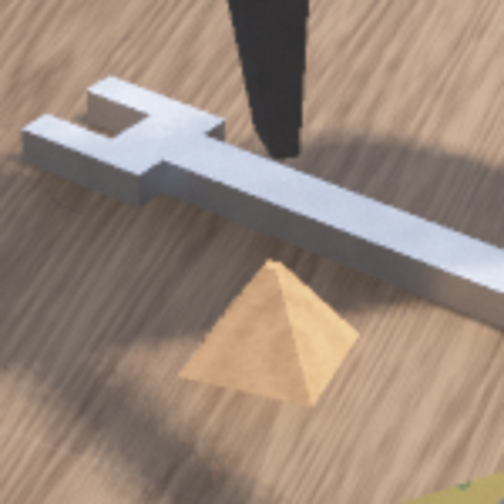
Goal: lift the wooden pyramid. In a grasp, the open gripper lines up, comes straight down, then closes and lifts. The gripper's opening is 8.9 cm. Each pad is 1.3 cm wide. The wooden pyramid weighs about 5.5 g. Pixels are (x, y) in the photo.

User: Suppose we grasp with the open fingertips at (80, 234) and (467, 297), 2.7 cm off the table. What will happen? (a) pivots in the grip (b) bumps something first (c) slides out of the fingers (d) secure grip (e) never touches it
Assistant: e
